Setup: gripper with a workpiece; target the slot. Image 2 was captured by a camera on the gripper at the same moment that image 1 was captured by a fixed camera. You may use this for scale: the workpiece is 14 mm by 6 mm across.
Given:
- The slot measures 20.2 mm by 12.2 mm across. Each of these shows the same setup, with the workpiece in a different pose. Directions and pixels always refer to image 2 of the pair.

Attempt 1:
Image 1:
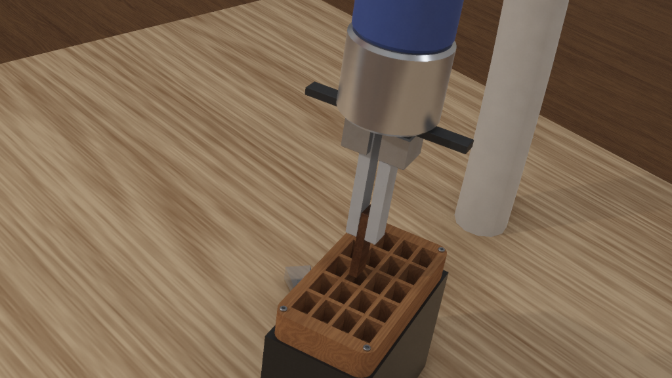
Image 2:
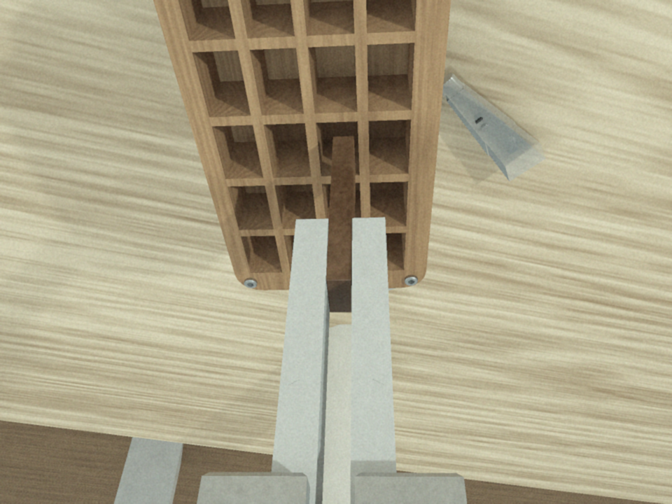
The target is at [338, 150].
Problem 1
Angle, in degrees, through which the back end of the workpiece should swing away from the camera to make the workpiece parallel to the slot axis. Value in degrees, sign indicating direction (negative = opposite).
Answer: -3
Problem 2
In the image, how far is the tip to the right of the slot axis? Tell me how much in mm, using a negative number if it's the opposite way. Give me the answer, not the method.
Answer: +1.9
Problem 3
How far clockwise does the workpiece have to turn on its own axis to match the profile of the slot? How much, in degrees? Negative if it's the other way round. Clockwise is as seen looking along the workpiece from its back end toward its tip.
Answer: 0
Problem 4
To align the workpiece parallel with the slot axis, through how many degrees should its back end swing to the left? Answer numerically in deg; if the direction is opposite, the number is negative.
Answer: 0

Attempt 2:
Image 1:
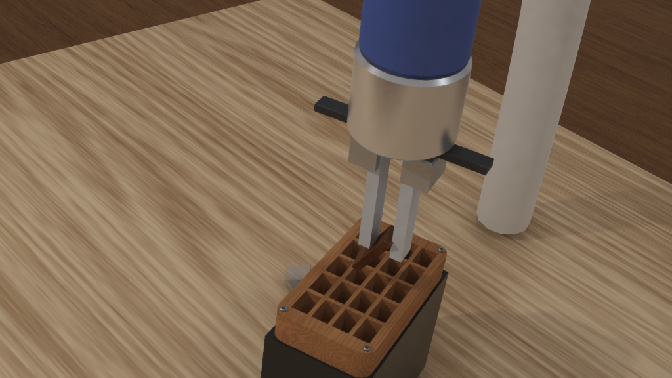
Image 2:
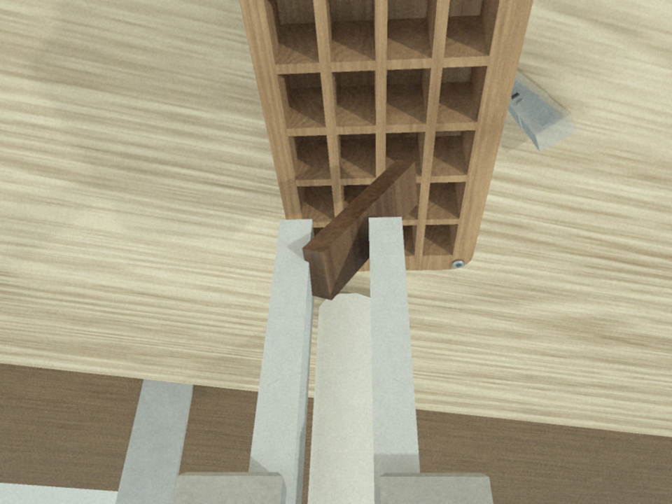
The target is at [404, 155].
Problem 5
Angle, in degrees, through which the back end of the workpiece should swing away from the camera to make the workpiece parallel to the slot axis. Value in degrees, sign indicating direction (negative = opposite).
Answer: +22
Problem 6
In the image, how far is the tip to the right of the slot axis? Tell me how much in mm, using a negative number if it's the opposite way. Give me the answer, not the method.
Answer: +0.4
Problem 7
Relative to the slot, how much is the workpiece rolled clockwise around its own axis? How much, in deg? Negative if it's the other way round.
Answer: -10
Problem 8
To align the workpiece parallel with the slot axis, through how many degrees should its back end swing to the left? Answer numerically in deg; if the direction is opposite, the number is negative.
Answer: -27

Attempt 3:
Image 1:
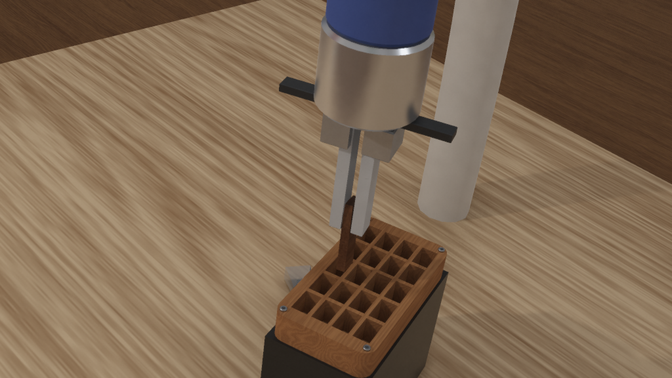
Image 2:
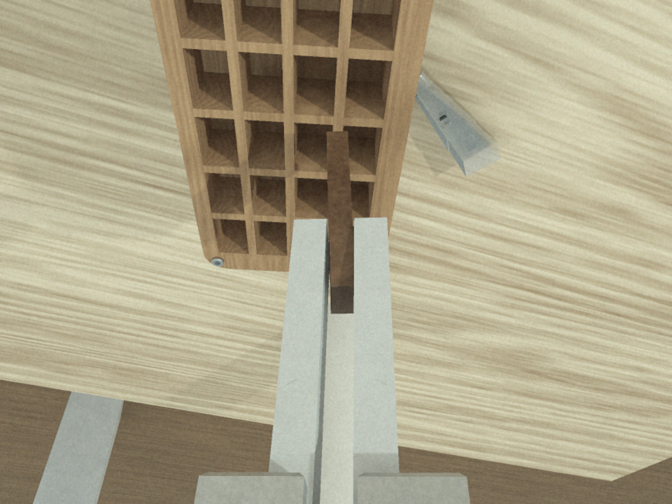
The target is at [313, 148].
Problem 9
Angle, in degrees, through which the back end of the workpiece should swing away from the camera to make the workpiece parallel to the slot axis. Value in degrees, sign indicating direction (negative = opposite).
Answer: -4
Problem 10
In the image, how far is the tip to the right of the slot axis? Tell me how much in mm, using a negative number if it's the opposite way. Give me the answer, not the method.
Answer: +7.4
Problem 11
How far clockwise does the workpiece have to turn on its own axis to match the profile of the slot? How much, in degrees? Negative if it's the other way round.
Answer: +3
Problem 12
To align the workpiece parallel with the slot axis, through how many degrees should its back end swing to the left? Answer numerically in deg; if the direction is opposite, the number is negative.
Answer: +3

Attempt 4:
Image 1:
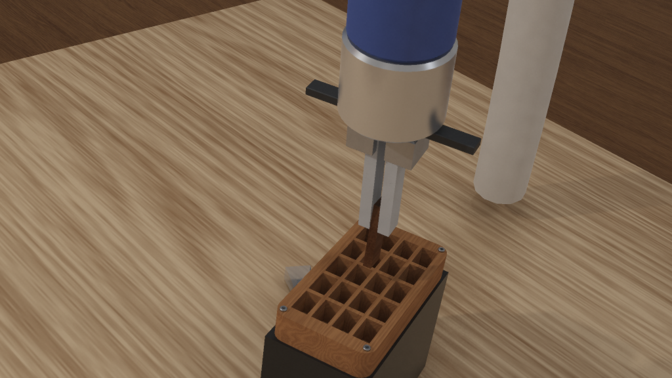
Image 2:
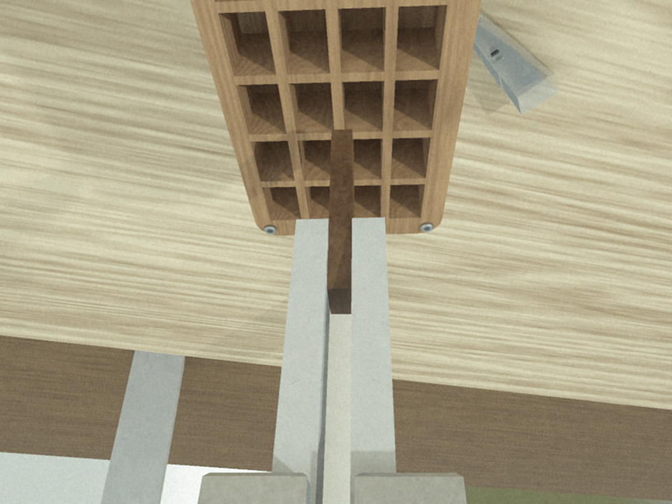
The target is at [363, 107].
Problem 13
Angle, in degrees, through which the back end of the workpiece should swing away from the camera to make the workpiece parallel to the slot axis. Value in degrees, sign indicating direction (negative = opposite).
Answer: 0
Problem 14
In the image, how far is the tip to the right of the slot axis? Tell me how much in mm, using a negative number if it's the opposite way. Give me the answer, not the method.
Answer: -6.0
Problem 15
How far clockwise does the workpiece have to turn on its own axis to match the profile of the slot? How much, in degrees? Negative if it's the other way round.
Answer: +1
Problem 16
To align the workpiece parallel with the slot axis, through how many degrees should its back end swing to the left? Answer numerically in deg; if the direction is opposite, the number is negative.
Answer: 0

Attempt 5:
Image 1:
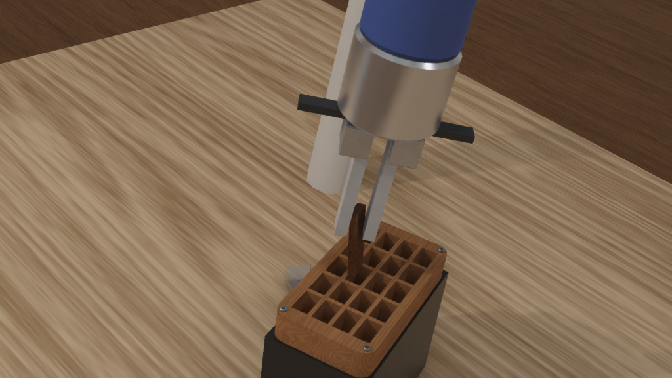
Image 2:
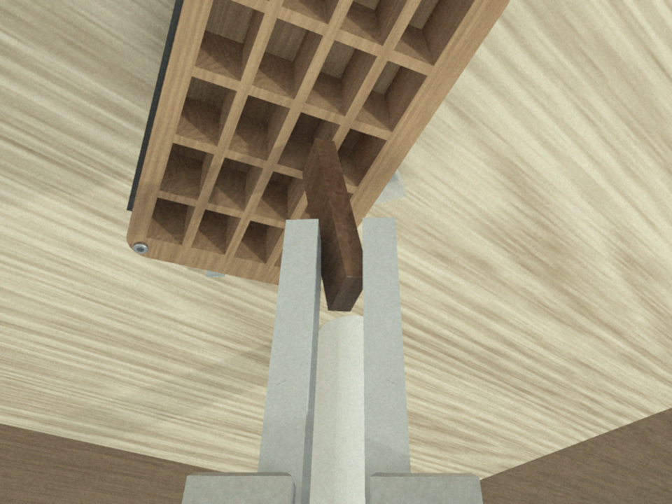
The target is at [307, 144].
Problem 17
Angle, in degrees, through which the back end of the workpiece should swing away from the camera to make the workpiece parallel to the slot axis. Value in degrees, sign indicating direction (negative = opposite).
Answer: 0
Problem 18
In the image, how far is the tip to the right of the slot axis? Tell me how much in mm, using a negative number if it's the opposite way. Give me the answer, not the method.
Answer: +2.8
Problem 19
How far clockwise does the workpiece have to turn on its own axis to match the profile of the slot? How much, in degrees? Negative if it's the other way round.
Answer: +6
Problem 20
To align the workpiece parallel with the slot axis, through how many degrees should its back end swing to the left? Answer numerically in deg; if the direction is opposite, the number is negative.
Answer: +6

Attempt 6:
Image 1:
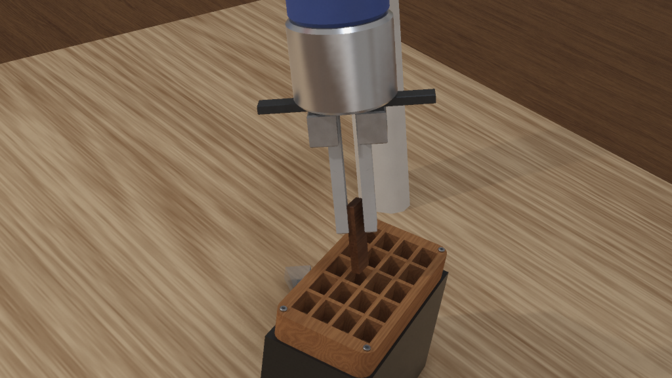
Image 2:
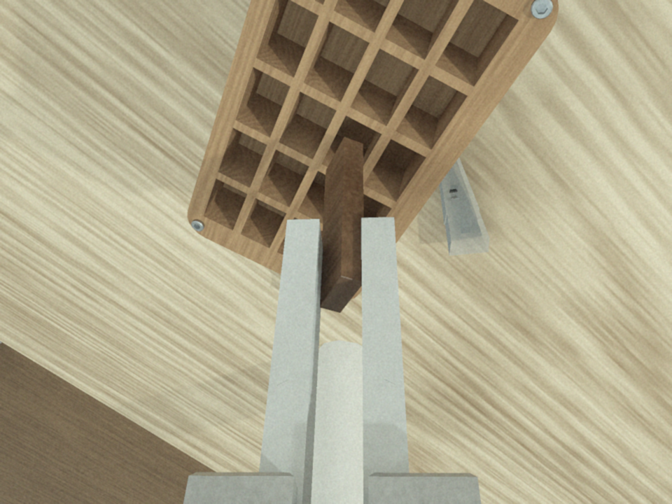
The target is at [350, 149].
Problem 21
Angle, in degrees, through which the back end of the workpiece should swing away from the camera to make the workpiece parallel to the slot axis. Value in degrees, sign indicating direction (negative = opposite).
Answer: -2
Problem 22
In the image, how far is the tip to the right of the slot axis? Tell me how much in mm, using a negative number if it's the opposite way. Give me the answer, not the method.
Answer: -1.0
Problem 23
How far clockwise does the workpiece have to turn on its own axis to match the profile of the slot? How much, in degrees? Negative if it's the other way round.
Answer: -1
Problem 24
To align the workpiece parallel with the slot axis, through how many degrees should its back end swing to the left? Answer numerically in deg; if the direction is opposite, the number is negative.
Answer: +14
